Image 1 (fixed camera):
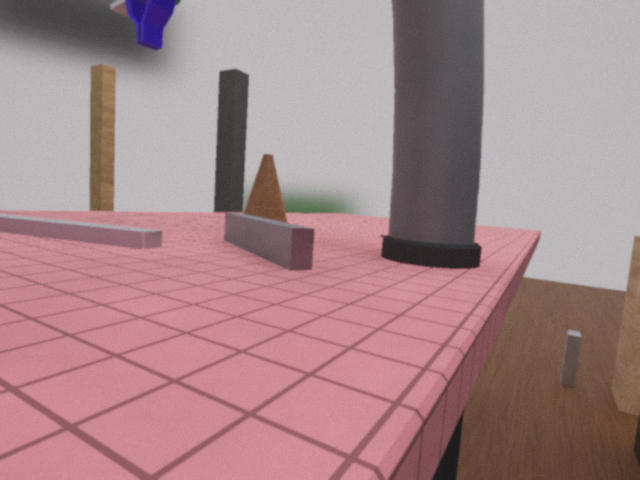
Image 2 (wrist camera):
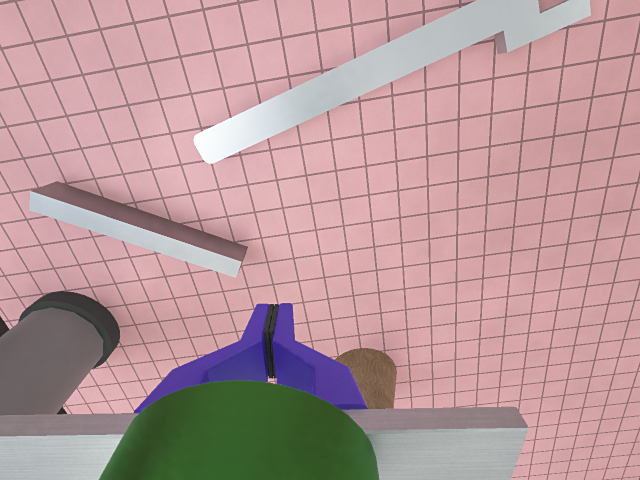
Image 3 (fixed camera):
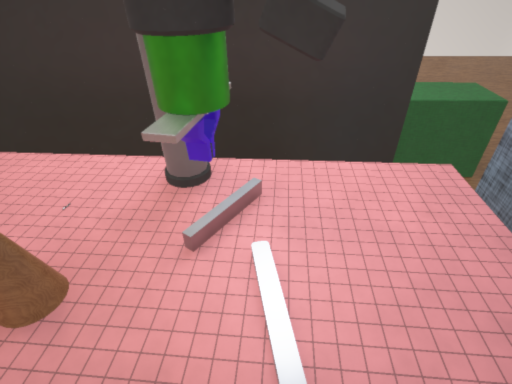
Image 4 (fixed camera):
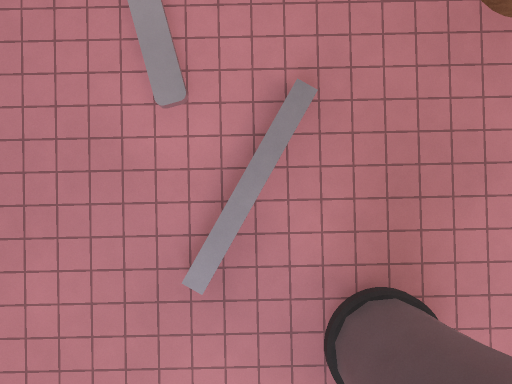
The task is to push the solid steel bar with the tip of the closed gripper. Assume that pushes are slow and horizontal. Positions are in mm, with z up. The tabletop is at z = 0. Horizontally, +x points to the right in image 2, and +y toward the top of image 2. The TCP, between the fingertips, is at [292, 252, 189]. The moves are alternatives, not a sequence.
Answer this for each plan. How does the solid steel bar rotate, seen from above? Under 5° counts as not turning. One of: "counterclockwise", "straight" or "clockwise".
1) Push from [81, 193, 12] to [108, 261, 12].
clockwise
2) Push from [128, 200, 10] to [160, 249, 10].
clockwise
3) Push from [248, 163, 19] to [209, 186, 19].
straight
